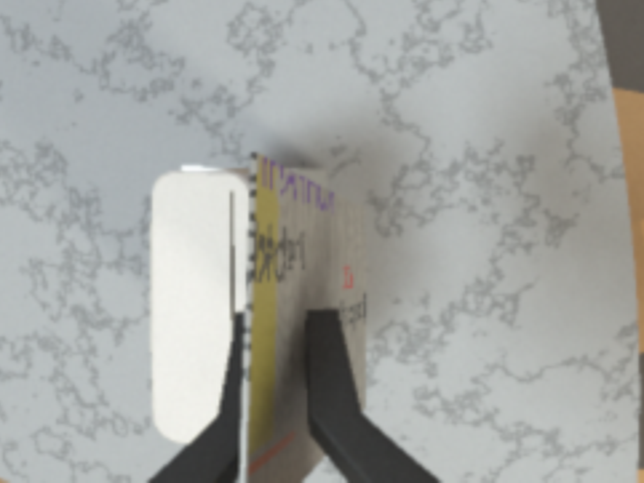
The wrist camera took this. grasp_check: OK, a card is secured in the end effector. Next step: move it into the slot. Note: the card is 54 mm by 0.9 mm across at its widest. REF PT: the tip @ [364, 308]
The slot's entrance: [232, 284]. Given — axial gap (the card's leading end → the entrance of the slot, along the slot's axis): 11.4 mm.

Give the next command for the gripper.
Swing the card's back end 8 degrees to the right and 8 degrees toward the bottom of the picture, pivoting on its tip. Shift the card 35.2 mm to the left and 4.3 mm toward the top of the picture. Then guide it straight in.
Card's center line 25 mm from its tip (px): [345, 317]
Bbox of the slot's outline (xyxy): [229, 194, 236, 370]
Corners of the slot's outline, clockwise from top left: [229, 194], [234, 194], [236, 370], [231, 370]
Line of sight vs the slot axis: 16 degrees
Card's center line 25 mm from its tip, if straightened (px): [362, 331]
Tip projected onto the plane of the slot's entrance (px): [365, 300]
